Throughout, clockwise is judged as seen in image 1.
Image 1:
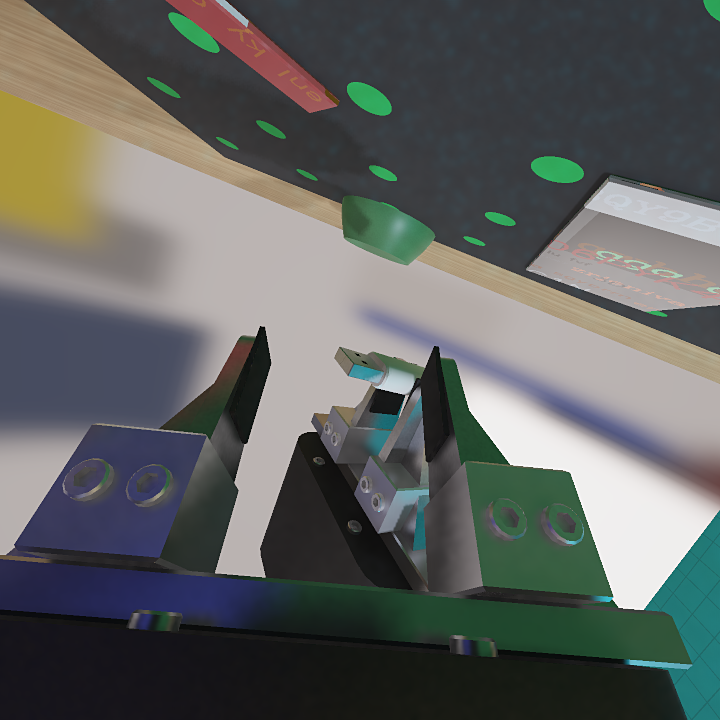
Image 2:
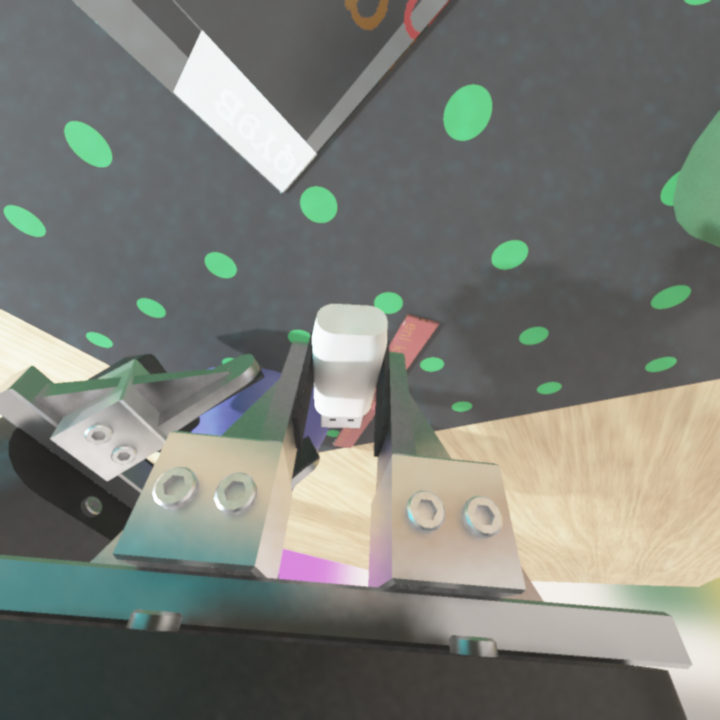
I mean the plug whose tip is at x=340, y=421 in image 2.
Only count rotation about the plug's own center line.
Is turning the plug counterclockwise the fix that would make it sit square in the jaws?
Yes

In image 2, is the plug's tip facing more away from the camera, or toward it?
Away
